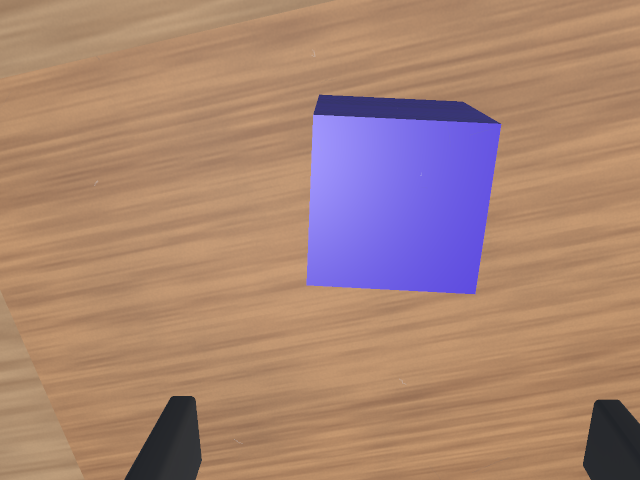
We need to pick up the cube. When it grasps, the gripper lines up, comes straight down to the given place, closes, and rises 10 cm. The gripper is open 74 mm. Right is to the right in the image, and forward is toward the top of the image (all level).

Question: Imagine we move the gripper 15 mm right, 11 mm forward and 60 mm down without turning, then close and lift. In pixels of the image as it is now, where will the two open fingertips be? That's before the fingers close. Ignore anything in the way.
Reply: (298, 261) and (561, 261)

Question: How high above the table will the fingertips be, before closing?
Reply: 27 mm

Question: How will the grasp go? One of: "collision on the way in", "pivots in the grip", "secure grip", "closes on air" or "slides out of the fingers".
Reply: secure grip

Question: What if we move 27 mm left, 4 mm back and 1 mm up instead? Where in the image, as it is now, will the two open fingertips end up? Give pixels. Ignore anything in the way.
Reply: (63, 448) and (445, 452)

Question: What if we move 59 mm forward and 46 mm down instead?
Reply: (225, 94) and (547, 91)

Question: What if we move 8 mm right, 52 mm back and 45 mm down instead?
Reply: (272, 474) and (522, 478)

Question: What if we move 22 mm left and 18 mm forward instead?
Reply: (73, 348) and (481, 351)

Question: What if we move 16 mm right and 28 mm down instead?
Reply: (294, 353) and (608, 355)
